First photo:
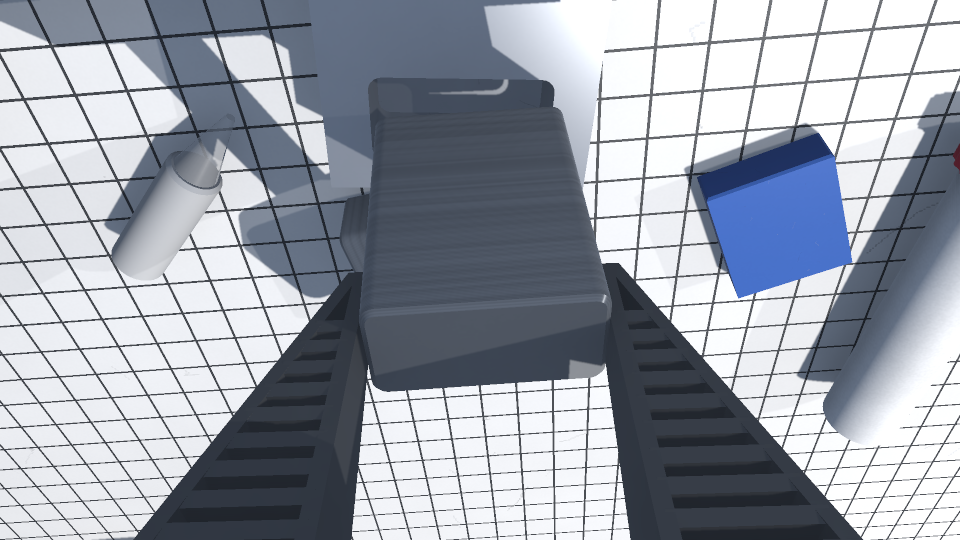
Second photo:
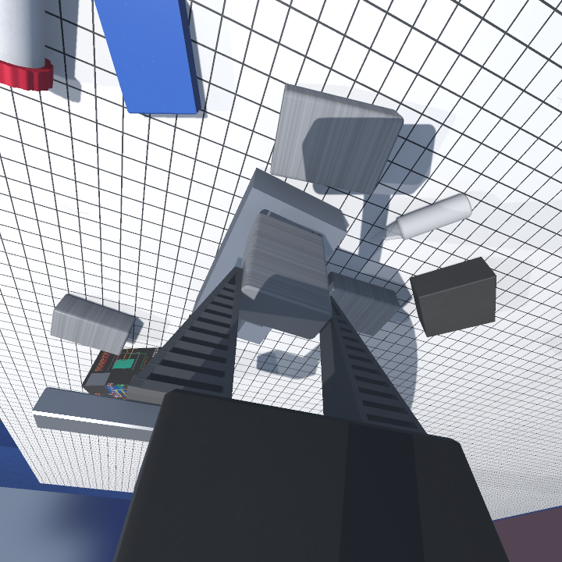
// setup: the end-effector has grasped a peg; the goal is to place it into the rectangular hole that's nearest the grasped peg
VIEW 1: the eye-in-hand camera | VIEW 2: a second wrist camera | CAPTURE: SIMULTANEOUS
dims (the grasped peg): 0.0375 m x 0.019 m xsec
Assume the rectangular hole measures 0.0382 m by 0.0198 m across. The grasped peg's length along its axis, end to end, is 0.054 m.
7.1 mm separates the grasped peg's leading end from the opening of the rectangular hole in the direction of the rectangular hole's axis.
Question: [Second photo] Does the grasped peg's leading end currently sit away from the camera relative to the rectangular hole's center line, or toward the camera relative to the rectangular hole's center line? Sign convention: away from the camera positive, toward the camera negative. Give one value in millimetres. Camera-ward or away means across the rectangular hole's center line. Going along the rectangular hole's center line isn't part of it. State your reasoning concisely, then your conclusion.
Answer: The second photo: leading end at (285, 238), rectangular hole at (286, 236)
The first photo: leading end at (471, 150), rectangular hole at (461, 121)
Let g be the gap along the axis, d the offset away from the second photo's camera, and s the offset to the right in the second photo
s ≈ -0.6 mm
In the second photo it looks 1.4 mm out along the axis: 0.55 g + 0.83 d = 1.4
In the first photo it looks 5.9 mm out along the axis: 0.52 g - 0.77 d + 0.37 s = 5.9
Solving: g = 7.2 mm, d = -3.1 mm
Final answer: -3.1
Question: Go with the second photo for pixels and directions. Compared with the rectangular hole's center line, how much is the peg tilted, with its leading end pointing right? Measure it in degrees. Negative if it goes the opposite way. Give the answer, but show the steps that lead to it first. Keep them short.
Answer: Leading end at (285, 238)
50 mm back along its center line: (281, 307)
If it were straight, that would be at (284, 308)
The difference has a component of 3.1 px left
At about 2.46 px/mm, that's 3.1 / 2.46 = 1.3 mm
Its tail end leans asin(1.3 / 50) = 1° that way, so its leading end points right
Final answer: 1
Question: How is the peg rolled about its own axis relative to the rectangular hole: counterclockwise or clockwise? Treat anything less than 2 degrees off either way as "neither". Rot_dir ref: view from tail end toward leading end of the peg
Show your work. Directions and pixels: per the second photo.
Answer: Across its leading end, its midline runs from (253, 226) to (315, 250)
Matched to the rectangular hole, that would run from (254, 224) to (313, 251)
So it's rolled about 4° counterclockwise
Final answer: counterclockwise
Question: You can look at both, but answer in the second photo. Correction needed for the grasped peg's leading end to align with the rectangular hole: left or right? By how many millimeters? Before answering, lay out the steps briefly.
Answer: Leading end at (285, 238), rectangular hole at (286, 236)
Gap along the axis ≈ 7.1 mm
Pushed straight in, it lands at (285, 231)
Its miss has a component of 1.1 px left
Scale that way ≈ 1.81 px/mm
Offset = 1.1 / 1.81 = 0.6 mm
Final answer: right, 0.6 mm
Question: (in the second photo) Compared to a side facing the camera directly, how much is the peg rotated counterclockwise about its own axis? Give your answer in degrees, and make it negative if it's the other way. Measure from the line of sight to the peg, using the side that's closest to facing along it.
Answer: -21
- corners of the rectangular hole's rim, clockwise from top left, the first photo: (367, 77), (556, 80), (547, 161), (373, 159)
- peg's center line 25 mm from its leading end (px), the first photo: (477, 226)
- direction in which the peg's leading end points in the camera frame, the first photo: [-0.06, -0.67, 0.74]
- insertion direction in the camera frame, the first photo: [-0.03, -0.68, 0.74]
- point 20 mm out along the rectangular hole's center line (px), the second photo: (286, 258)
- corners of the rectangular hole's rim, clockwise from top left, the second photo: (262, 207), (324, 236), (306, 261), (247, 235)
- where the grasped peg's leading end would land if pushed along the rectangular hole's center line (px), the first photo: (470, 131)
